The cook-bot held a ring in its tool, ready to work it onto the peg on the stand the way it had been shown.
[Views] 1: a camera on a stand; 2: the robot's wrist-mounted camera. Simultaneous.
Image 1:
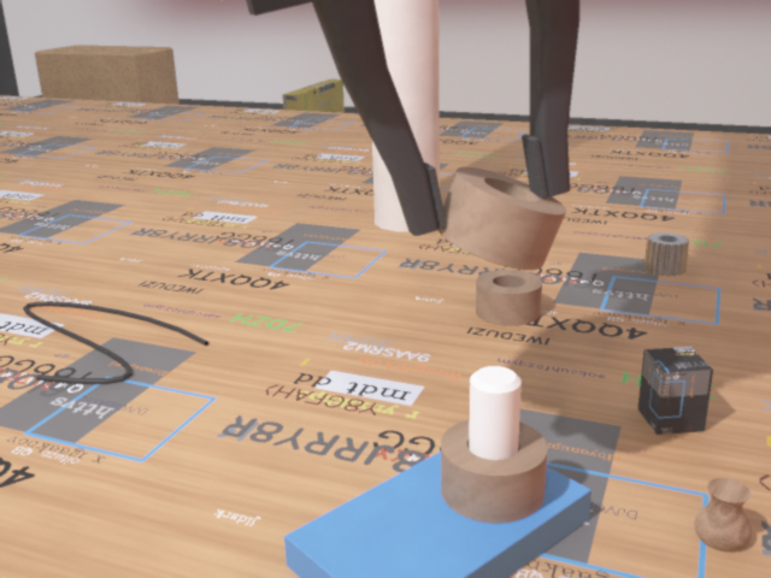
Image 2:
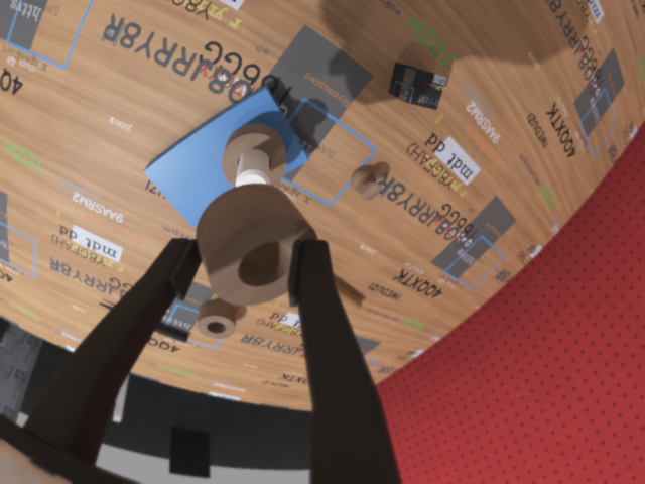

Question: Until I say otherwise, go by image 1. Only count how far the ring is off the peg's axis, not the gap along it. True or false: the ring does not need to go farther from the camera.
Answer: True

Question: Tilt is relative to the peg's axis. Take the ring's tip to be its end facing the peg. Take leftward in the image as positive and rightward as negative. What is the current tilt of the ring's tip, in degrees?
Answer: 19°

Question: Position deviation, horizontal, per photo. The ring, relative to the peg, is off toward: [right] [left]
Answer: Left

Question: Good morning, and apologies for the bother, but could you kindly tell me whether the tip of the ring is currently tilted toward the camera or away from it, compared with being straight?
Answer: Toward

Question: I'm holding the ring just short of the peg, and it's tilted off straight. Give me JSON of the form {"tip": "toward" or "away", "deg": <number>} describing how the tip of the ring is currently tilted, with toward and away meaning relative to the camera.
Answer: {"tip": "toward", "deg": 3}
